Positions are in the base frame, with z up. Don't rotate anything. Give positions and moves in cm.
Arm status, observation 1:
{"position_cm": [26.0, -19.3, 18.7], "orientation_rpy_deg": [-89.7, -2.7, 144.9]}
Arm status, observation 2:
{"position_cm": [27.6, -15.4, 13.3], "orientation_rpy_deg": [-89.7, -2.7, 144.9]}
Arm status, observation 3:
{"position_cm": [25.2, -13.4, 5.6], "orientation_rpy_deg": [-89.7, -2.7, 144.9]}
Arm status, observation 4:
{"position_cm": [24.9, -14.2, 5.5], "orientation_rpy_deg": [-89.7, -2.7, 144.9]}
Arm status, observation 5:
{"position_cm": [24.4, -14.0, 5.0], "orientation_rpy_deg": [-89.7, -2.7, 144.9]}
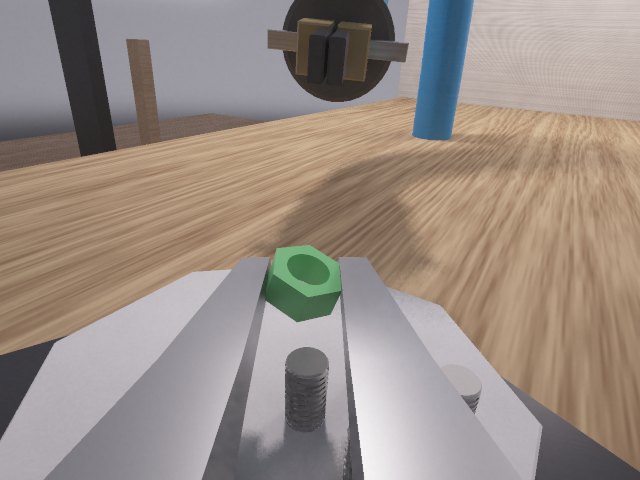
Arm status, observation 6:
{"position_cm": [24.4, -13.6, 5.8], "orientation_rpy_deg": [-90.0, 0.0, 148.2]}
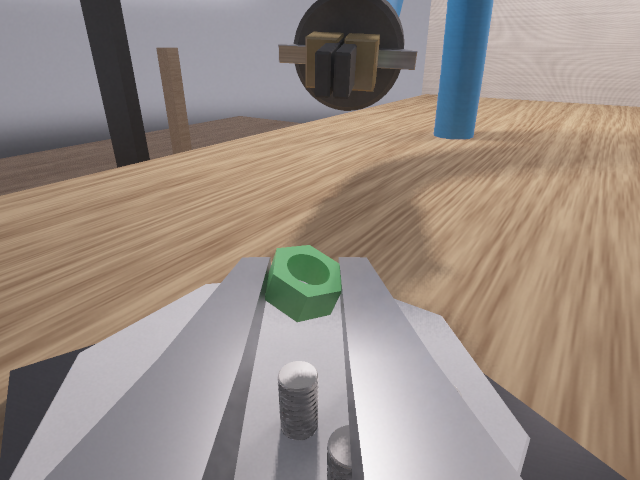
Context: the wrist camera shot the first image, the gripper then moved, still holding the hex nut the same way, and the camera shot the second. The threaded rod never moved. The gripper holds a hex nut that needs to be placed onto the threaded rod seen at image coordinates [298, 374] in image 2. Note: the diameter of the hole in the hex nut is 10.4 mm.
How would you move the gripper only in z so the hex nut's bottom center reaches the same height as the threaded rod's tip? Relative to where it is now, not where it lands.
[0.0, 0.0, -1.7]
